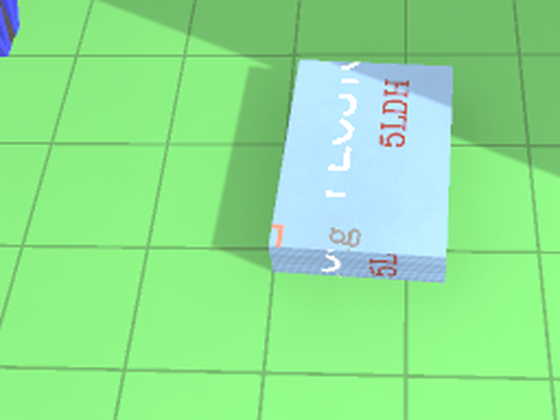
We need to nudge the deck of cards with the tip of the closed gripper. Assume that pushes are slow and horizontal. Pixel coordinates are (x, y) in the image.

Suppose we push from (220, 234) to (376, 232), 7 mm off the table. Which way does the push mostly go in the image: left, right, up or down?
right

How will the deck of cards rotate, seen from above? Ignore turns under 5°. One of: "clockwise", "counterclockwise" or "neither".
counterclockwise
